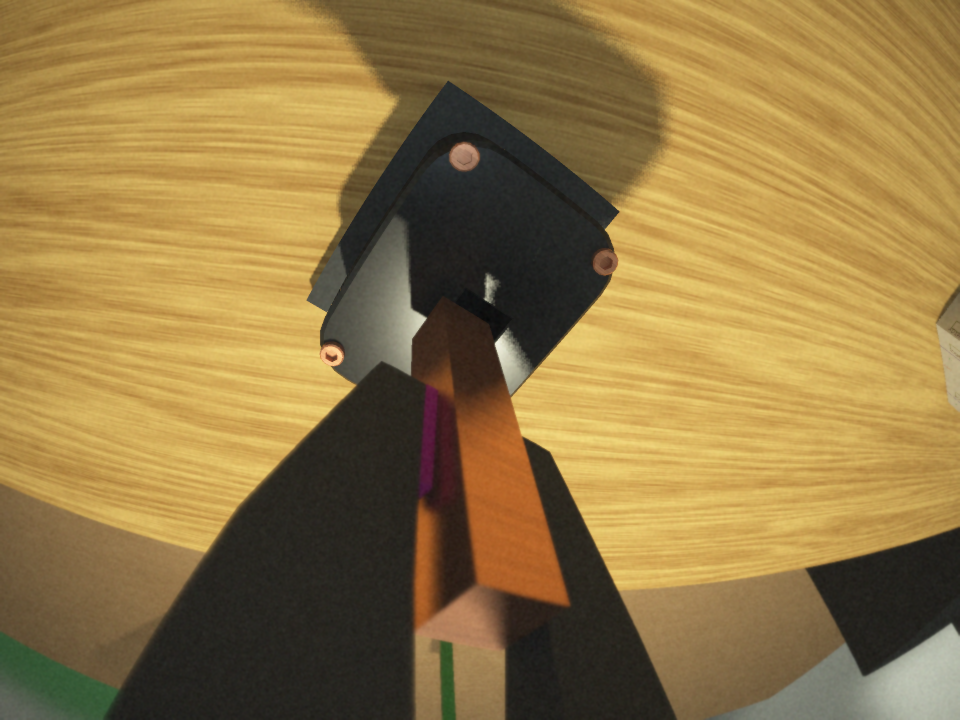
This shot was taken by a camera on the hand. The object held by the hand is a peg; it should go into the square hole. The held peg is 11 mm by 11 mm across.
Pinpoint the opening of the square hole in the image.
(472, 326)
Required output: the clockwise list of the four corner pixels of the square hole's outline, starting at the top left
(465, 289), (512, 319), (478, 360), (433, 333)
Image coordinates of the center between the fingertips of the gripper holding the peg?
(463, 416)
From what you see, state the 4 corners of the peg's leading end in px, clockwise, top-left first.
(442, 295), (489, 324), (457, 364), (411, 339)
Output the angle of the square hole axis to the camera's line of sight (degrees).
27
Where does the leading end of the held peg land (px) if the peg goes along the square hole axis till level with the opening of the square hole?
(449, 317)
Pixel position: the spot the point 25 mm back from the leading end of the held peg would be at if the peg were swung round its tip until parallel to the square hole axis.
(452, 407)
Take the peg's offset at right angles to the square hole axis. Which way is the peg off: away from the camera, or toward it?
toward
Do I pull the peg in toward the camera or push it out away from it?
Push it out away from the camera, 2.6 mm.
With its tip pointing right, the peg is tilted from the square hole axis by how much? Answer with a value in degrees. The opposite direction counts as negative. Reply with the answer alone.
-3
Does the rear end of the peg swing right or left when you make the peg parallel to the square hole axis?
left
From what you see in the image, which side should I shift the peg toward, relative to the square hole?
The right
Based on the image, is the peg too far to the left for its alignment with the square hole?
Yes
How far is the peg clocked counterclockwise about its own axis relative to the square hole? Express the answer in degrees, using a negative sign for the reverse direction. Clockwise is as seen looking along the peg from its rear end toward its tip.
0
